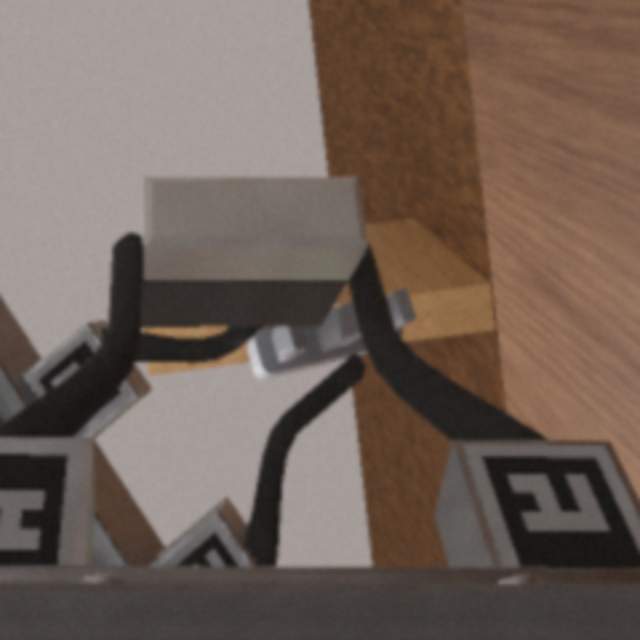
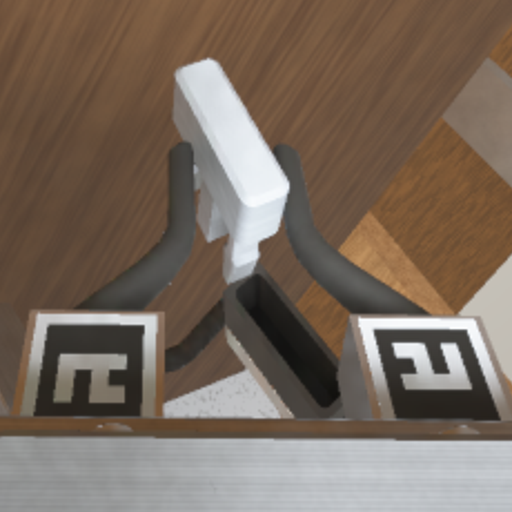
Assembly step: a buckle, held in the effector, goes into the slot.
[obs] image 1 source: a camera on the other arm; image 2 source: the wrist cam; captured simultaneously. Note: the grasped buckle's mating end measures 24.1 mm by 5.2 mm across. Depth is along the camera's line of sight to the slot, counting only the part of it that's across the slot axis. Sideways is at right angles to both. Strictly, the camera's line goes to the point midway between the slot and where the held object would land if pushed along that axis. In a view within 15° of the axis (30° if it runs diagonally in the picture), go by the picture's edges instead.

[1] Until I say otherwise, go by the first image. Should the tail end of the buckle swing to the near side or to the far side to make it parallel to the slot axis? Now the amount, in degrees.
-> 7° to the near side

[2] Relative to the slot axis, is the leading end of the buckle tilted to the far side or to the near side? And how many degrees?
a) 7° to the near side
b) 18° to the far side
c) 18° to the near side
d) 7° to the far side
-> a

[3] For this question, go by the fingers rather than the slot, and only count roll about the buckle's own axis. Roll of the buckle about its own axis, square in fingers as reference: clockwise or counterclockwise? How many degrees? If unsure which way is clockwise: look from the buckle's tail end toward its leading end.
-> 24° counterclockwise

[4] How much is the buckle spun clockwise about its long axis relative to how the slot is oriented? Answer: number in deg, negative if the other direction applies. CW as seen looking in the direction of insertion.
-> 13
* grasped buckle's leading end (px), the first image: [351, 318]
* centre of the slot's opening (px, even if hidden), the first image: [230, 297]
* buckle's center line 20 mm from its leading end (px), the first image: [330, 334]
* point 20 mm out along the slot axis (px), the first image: [220, 332]
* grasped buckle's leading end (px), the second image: [214, 227]
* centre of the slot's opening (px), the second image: [289, 337]
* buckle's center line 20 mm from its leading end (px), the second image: [222, 172]
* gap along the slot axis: 10.7 mm
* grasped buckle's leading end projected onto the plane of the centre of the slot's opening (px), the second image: [216, 247]
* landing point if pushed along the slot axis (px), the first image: [364, 298]

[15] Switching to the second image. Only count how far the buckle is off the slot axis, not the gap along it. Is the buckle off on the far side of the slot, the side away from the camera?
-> Yes
